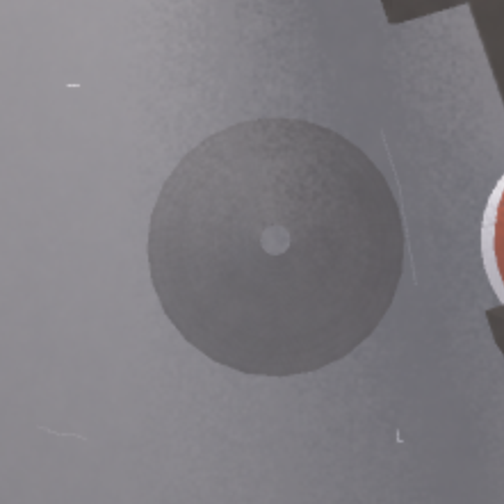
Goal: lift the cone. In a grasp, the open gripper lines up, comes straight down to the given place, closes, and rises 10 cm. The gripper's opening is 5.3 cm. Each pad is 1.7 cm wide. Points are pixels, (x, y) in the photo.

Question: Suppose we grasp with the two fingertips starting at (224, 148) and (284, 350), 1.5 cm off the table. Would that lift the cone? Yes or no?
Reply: No
